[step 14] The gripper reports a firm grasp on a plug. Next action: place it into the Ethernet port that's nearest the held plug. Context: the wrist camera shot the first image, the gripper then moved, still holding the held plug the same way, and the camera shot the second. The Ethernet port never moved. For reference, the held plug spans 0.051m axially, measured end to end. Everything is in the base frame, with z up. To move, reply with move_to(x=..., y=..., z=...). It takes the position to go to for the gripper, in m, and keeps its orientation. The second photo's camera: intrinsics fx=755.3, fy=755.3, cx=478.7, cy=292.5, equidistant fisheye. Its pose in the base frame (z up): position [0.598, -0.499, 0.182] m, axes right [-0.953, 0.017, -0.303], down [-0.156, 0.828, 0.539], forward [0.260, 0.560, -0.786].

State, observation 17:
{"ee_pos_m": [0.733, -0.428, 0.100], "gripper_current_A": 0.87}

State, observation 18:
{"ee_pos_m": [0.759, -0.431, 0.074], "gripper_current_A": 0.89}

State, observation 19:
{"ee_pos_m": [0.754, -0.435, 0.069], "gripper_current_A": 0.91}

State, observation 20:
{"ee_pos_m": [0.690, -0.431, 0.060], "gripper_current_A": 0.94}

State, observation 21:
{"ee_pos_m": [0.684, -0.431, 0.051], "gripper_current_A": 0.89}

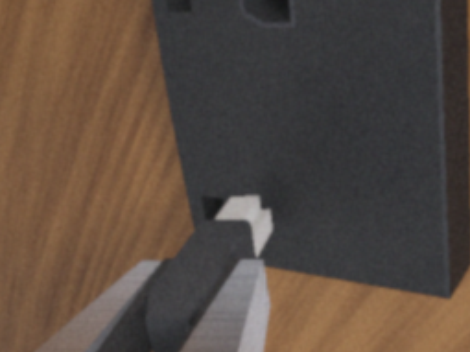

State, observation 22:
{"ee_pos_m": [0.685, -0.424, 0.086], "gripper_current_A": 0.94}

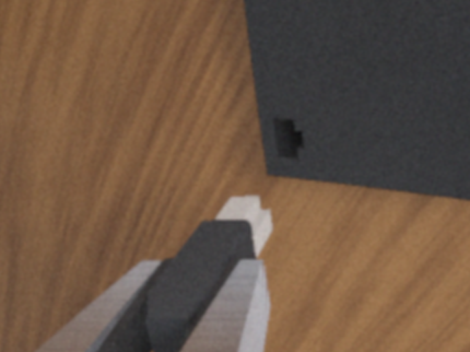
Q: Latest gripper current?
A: 0.94 A
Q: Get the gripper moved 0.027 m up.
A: move_to(x=0.685, y=-0.424, z=0.113)
